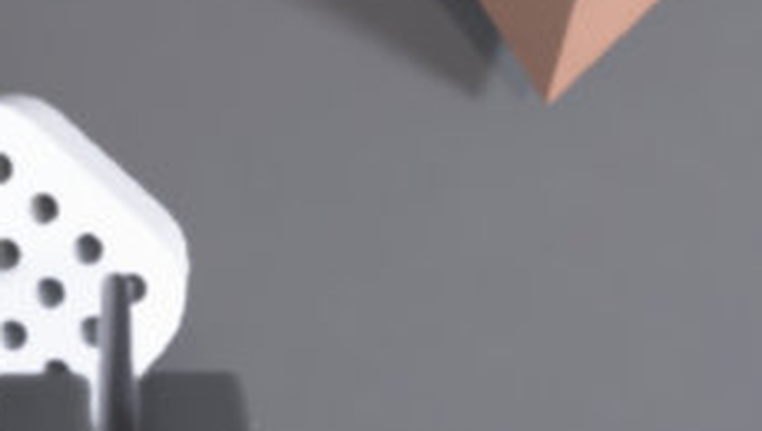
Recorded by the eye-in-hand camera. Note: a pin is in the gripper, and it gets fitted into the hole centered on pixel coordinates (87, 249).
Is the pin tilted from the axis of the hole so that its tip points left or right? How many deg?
left, 4 degrees
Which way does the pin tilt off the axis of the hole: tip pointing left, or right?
left
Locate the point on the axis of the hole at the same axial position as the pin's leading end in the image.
[76, 266]
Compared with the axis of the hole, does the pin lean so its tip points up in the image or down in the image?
up
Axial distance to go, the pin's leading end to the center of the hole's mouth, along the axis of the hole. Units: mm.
Can't tell exactly from nearly end-on: roughly 14 to 34 mm. A look from the side would settle it.
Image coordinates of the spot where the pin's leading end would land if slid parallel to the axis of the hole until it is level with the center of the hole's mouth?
[123, 265]
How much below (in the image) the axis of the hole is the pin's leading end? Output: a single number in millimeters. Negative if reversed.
2
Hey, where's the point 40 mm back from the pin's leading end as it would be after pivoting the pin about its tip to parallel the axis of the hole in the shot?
[89, 348]
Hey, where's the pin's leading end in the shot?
[115, 284]
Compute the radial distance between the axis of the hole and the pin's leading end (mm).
6 mm
